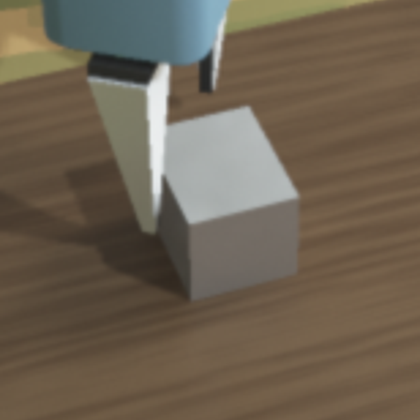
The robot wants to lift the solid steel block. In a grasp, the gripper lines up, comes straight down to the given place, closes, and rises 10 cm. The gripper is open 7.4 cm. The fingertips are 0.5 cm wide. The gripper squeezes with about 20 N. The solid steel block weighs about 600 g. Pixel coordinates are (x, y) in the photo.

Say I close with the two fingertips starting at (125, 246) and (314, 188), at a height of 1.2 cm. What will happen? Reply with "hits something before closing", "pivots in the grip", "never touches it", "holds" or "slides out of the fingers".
holds
